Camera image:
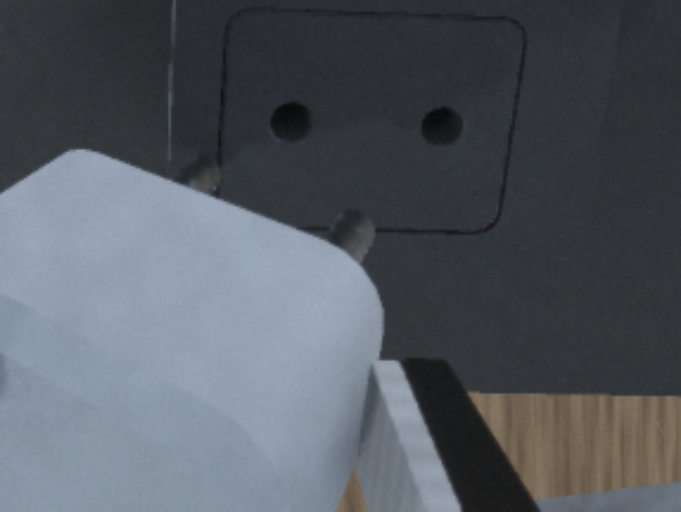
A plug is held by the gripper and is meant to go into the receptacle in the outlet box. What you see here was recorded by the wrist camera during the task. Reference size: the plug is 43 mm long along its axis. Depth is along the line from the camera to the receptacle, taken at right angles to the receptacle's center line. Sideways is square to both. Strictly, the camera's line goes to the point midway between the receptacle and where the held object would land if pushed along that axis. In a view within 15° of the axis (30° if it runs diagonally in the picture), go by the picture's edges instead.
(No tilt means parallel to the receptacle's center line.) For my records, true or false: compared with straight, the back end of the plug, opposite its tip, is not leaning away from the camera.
True

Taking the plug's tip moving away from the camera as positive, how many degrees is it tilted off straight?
14°

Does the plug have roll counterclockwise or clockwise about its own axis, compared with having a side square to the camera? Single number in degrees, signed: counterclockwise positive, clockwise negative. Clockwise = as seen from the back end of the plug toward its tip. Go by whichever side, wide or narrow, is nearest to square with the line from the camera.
29

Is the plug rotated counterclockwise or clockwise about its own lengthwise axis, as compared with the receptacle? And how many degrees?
2 deg clockwise

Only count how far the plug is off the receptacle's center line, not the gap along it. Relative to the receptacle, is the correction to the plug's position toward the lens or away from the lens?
Toward the lens

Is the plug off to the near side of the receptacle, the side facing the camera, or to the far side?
far
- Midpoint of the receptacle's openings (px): [367, 126]
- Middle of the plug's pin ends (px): [278, 196]
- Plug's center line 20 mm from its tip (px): [194, 293]
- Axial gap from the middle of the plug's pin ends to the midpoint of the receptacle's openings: 7 mm
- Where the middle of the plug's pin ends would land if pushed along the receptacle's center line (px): [270, 165]
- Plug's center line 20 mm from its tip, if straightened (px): [307, 321]
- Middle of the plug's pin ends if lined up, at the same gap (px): [382, 154]
